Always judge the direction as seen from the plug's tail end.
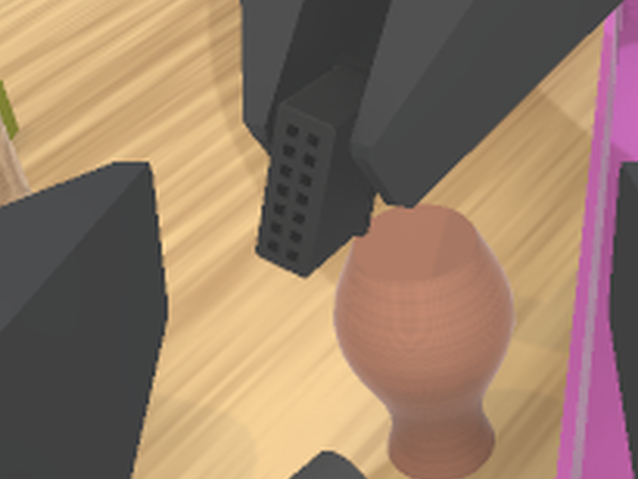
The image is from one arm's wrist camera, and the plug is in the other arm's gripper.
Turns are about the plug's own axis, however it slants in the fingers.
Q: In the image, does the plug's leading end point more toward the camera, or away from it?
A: toward
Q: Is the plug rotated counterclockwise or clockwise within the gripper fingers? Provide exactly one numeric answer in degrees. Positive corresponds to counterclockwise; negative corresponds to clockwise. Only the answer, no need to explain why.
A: 13.9
